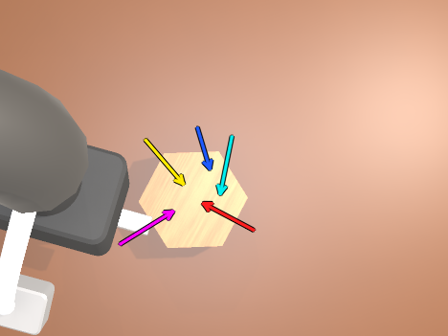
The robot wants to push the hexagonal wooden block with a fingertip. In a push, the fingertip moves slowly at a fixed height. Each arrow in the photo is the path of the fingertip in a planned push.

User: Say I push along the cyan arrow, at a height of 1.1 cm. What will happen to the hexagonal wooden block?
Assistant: It slides, and turns clockwise by about 20° (seen from above).
